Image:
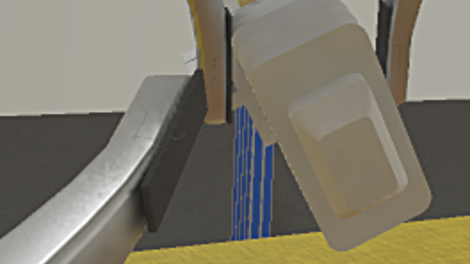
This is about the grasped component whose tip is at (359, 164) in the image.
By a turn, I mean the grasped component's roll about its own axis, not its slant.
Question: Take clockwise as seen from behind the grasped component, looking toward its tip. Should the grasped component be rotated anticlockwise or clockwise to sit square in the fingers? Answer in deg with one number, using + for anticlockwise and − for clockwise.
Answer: 24
